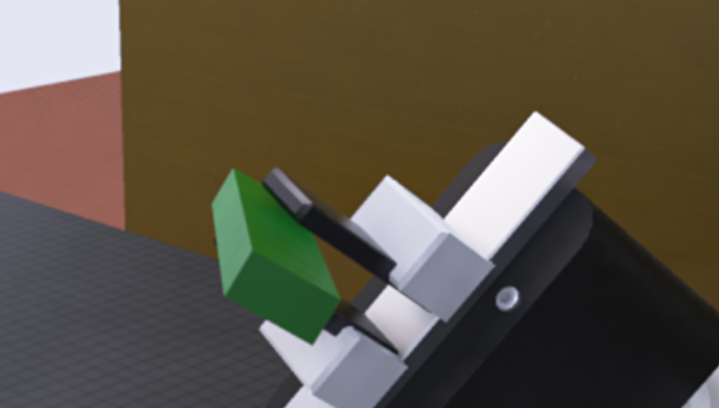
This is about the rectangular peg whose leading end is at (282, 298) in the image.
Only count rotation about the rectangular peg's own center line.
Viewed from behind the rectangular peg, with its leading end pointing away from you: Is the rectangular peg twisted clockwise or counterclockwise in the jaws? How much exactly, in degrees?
Clockwise, 9 deg
